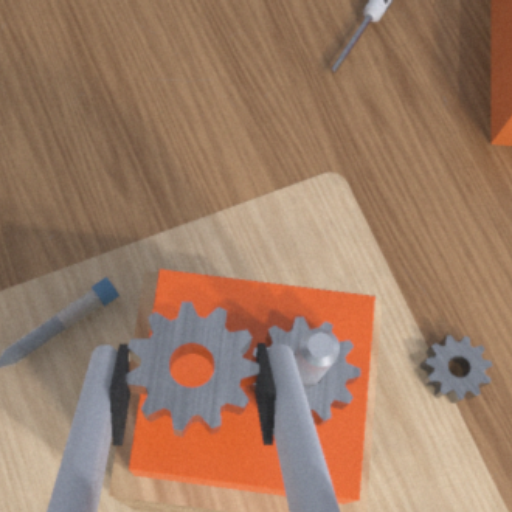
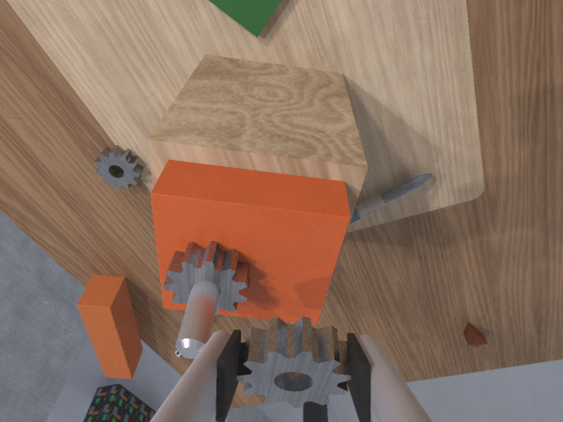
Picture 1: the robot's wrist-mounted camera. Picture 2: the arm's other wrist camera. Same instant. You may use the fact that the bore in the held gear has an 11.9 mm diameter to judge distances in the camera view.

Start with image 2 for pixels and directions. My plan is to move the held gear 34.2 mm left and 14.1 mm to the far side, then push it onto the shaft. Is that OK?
Yes. It's already straight, so go ahead.
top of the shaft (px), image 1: (320, 345)
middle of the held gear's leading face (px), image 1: (191, 374)
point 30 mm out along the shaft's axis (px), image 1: (343, 311)
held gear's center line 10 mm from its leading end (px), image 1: (191, 365)
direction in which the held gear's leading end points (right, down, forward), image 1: [0.00, 0.23, 0.97]
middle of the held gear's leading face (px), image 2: (294, 348)
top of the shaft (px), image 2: (190, 353)
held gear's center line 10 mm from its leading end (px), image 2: (293, 378)
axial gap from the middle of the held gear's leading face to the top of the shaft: 2.2 mm
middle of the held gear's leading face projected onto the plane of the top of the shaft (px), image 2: (294, 342)
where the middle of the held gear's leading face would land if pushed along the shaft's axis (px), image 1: (192, 376)
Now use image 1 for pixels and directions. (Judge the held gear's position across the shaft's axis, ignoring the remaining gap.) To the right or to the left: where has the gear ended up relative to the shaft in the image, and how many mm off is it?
To the left, 30.8 mm
